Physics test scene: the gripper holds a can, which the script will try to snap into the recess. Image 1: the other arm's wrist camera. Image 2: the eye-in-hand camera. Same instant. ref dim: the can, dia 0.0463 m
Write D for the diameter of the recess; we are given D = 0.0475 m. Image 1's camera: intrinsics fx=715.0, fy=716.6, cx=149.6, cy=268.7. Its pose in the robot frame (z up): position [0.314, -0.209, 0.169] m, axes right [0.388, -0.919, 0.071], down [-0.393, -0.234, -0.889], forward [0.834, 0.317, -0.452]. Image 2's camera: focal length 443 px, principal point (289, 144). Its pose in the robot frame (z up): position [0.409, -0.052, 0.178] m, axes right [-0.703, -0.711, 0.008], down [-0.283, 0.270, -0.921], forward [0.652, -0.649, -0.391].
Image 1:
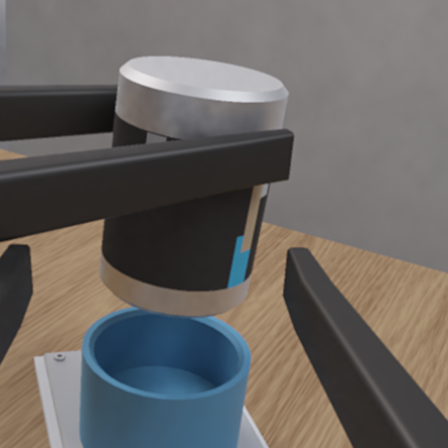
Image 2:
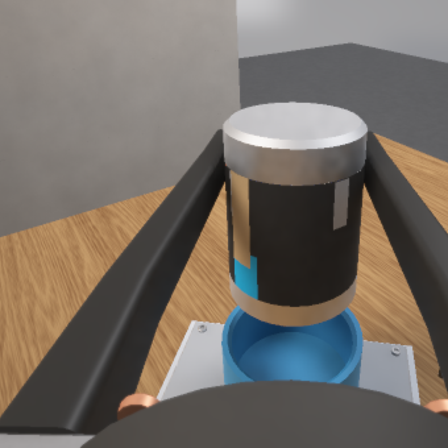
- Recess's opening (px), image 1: (166, 347)
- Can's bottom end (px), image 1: (172, 283)
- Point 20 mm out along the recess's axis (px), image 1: (171, 293)
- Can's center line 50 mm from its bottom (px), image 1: (197, 125)
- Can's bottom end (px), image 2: (292, 285)
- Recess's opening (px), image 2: (292, 333)
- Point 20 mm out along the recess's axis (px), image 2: (292, 292)
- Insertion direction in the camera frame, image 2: [-0.01, 0.92, 0.39]
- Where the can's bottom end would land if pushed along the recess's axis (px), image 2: (292, 333)
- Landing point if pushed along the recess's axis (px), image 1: (166, 347)
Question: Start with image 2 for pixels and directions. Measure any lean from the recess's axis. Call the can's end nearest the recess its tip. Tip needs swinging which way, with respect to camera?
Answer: Away from the camera.
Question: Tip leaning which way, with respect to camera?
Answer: Toward the camera.
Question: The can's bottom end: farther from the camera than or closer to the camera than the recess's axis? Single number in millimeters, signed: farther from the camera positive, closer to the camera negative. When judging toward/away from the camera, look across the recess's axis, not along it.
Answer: -0.1
